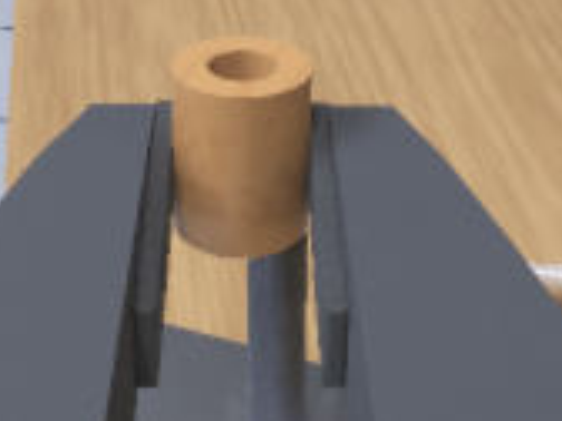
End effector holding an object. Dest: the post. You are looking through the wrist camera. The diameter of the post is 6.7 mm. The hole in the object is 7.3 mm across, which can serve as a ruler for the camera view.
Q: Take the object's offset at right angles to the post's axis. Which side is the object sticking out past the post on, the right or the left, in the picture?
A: left
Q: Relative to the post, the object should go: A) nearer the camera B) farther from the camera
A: B
